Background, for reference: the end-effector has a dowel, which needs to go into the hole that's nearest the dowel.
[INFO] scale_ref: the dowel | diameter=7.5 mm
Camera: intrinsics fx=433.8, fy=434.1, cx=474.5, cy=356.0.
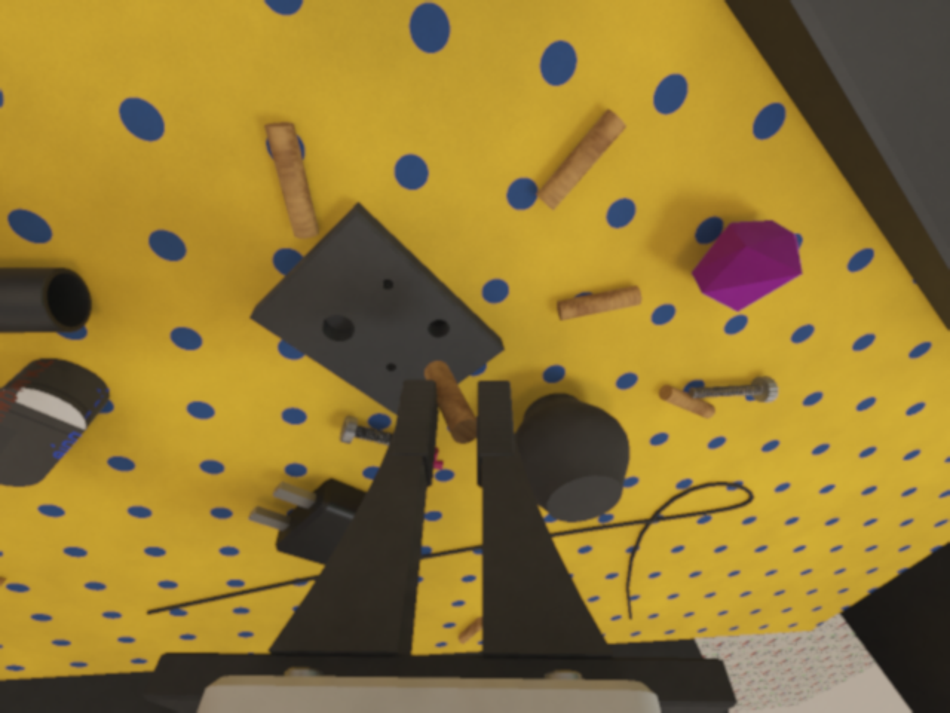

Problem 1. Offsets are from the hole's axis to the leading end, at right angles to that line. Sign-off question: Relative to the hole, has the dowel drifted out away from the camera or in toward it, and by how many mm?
In toward the camera, 2.6 mm

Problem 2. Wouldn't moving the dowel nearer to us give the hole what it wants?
No

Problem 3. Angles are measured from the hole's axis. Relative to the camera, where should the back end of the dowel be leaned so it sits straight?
Away from the camera

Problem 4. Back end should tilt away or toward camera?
away

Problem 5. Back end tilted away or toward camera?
toward

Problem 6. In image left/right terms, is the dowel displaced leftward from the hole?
Yes

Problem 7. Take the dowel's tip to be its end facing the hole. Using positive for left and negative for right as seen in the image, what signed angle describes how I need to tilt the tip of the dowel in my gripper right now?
-12°

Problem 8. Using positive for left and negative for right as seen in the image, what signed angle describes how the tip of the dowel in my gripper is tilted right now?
12°
